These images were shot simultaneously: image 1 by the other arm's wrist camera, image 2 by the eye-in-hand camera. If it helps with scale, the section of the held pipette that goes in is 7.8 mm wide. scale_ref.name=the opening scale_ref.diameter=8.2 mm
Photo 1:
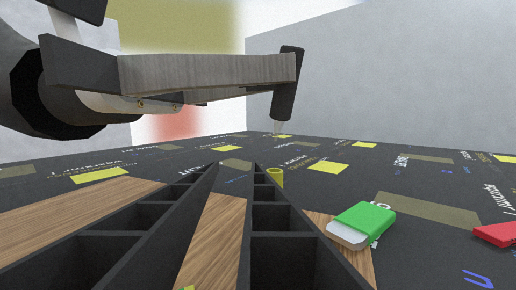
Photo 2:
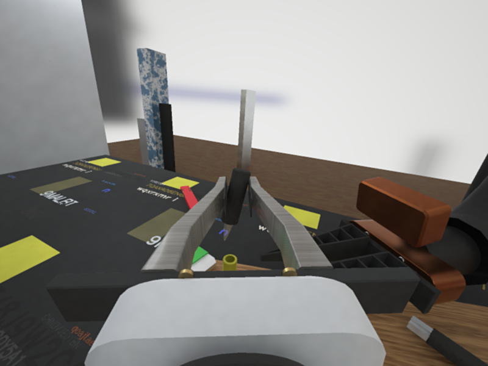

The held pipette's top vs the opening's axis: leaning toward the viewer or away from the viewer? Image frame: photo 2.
Away

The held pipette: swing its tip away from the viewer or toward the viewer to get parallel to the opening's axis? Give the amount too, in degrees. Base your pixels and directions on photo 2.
Away, 11°

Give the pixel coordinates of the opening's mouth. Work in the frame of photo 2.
(230, 259)

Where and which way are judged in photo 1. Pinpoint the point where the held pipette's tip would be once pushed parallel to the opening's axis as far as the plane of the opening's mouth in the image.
(275, 168)

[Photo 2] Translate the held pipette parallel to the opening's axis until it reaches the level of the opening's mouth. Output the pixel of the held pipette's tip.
(223, 259)

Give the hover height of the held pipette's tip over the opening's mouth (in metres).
0.019 m

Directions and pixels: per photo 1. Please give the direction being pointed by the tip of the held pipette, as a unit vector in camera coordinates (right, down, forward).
[-0.14, 0.91, 0.40]

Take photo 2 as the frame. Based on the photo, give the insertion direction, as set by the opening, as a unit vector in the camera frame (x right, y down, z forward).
[-0.07, 0.93, 0.37]

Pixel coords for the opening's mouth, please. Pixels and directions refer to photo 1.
(274, 170)

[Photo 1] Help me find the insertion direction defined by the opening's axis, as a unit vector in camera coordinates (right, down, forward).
[0.01, 0.98, 0.18]

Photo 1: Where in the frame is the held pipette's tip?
(275, 141)

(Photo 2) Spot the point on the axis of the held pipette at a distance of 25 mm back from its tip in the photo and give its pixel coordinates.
(231, 210)

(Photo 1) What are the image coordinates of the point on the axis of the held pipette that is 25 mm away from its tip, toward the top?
(282, 104)

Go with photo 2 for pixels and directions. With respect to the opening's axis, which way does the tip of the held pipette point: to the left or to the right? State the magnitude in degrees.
Left, 11°

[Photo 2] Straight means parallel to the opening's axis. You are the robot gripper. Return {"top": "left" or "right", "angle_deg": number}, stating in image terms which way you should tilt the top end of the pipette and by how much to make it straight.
{"top": "left", "angle_deg": 11}

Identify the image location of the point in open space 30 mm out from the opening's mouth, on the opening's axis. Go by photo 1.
(274, 125)

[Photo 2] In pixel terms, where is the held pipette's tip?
(224, 240)
